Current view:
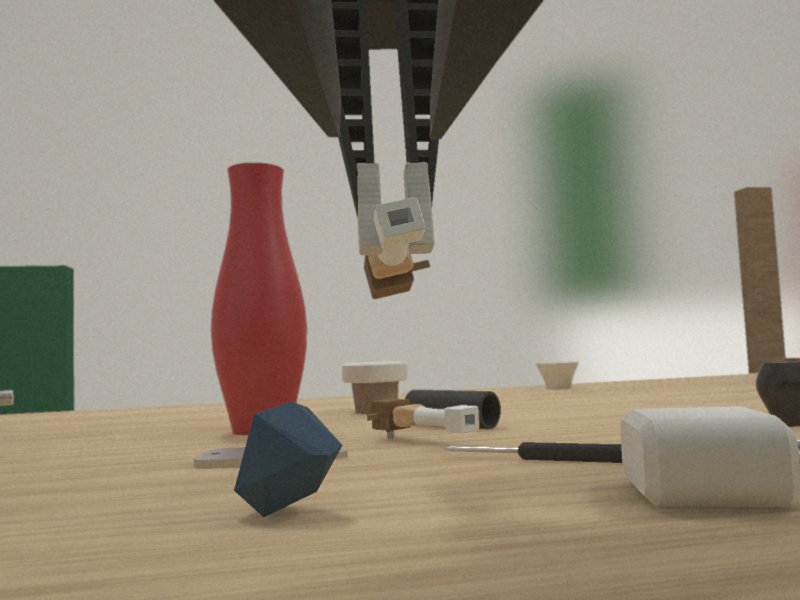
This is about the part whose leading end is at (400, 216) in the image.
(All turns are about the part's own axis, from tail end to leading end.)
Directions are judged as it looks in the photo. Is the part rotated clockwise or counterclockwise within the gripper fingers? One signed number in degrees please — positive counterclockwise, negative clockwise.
12
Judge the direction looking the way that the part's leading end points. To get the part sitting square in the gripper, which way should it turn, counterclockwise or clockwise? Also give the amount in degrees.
12° counterclockwise
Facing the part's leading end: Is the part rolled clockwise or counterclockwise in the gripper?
Counterclockwise
